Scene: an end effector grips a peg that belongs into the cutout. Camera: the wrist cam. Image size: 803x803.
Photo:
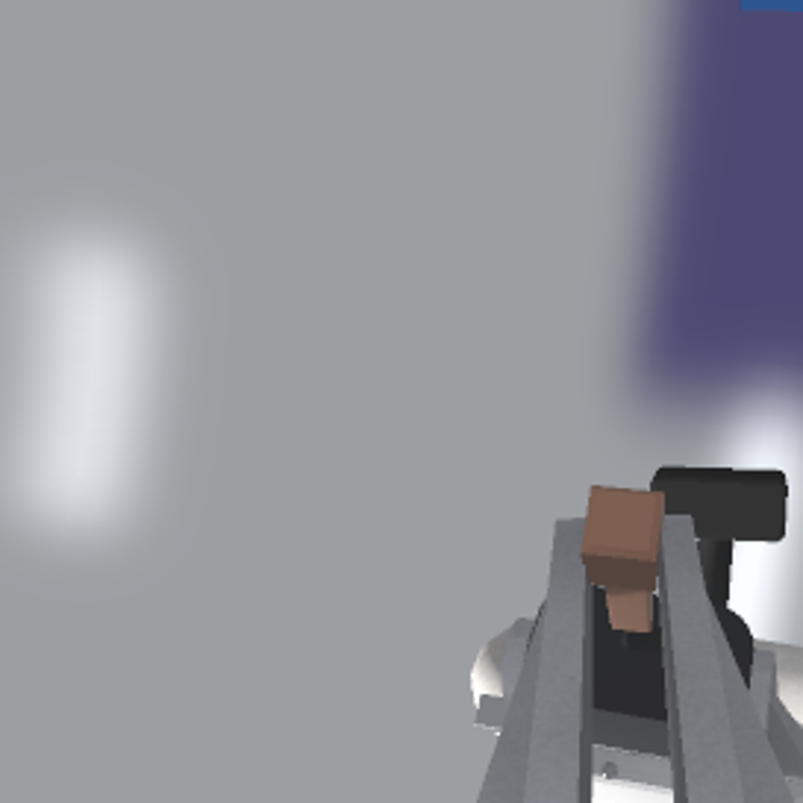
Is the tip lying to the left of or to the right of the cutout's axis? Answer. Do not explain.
Left

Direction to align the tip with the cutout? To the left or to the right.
Right

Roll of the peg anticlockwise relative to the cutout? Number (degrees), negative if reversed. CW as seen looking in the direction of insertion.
+2

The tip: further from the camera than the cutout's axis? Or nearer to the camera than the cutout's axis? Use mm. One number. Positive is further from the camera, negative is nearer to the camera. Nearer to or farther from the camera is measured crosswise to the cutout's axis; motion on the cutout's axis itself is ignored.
-2.7

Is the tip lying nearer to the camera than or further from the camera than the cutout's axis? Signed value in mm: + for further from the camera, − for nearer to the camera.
-2.7

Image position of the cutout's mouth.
(641, 638)

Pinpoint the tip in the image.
(632, 619)

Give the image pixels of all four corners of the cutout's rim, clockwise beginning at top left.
(625, 623), (662, 629), (659, 653), (620, 647)

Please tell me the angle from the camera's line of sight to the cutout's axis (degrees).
15 degrees

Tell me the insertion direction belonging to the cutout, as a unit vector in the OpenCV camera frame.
[0.12, 0.37, 0.92]

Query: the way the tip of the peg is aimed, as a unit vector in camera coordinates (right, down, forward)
[0.12, 0.36, 0.92]

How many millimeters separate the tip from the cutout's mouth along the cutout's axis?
23.1 mm

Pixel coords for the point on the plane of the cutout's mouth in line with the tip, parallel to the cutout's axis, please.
(634, 651)

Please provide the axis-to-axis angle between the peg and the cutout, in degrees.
0 degrees
